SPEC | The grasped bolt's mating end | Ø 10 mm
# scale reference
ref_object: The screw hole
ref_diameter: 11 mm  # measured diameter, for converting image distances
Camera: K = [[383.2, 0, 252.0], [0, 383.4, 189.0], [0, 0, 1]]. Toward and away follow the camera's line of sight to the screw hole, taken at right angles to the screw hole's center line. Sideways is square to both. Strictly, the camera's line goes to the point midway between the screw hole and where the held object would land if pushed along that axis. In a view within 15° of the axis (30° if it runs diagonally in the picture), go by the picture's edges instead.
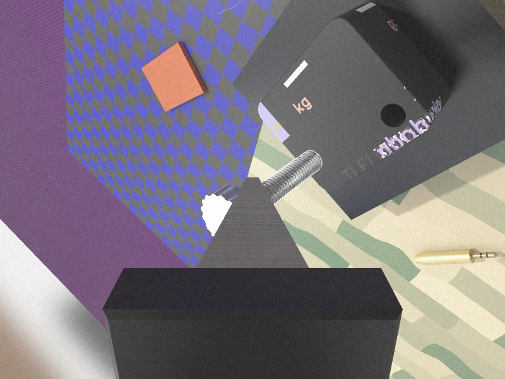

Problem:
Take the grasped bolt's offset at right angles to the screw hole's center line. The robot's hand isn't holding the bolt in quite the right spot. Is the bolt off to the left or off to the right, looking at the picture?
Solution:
It's off to the left.
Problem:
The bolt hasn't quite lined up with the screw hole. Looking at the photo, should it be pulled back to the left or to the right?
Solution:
It should be pulled back to the right.
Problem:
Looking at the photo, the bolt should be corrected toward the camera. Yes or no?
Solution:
Yes
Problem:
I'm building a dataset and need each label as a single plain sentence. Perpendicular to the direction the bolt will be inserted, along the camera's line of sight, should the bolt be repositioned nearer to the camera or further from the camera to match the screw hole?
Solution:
It should be repositioned nearer to the camera.
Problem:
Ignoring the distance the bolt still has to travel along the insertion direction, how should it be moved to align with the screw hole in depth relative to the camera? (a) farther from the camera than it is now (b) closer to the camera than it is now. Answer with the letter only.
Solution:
b
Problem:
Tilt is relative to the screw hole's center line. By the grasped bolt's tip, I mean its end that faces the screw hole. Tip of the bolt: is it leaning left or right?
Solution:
Right.
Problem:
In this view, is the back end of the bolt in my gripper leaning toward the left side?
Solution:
Yes
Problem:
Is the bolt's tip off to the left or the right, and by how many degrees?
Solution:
The right, 5°
